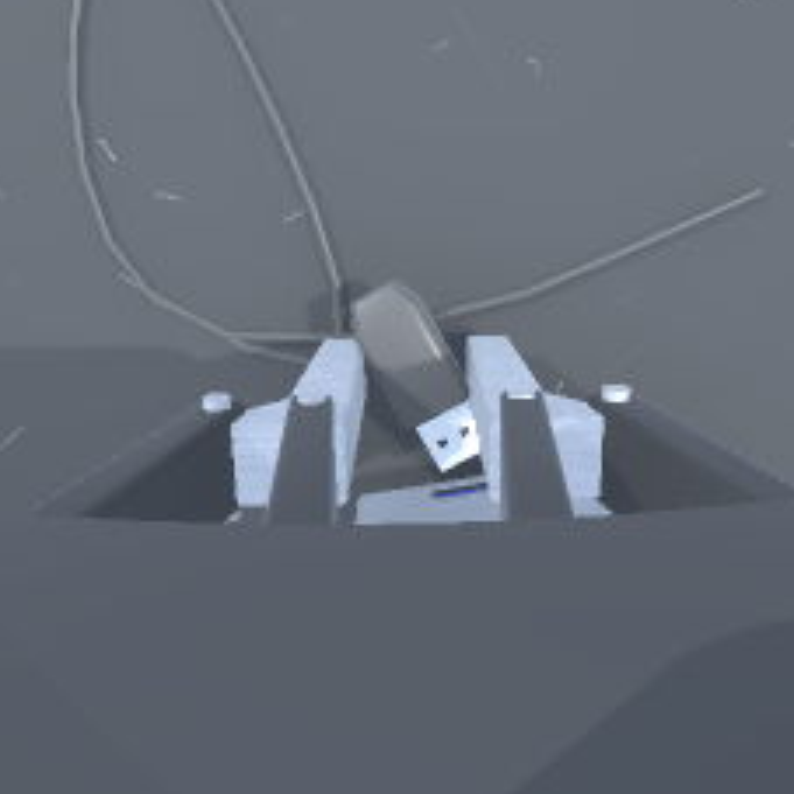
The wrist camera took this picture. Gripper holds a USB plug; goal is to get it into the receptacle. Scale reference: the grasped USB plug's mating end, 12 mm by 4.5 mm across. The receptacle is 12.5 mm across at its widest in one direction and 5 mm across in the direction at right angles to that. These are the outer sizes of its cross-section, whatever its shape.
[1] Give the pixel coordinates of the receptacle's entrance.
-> x=462, y=490
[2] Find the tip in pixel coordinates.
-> x=466, y=456
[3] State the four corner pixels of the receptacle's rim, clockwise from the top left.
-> x=431, y=491, x=490, y=481, x=493, y=489, x=432, y=499
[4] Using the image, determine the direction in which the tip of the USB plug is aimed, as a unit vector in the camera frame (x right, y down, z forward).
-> [0.49, 0.87, 0.09]
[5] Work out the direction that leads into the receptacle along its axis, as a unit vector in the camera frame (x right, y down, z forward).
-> [0.16, 0.98, 0.10]
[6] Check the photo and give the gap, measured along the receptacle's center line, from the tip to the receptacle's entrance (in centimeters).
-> 0.5 cm
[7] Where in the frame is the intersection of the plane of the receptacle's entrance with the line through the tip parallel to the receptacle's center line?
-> x=469, y=476
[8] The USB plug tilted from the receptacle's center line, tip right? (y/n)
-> yes
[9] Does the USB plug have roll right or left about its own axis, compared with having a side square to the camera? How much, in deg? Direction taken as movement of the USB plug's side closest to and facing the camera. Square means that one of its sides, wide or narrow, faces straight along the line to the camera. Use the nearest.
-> Can't tell exactly from this view: somewhere between 18 deg left and 12 deg right. I'd look again from closer, or from another side.
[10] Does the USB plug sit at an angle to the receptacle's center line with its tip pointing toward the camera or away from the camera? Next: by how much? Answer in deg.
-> 0 deg
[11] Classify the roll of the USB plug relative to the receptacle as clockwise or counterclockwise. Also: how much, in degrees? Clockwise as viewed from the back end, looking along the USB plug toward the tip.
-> Unclear from this view: probably between 8 deg clockwise and 22 deg counterclockwise. I'd look again from closer, or from another side.
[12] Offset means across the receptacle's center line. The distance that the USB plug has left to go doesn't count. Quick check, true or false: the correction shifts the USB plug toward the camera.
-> True
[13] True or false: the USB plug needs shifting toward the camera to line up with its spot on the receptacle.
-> True
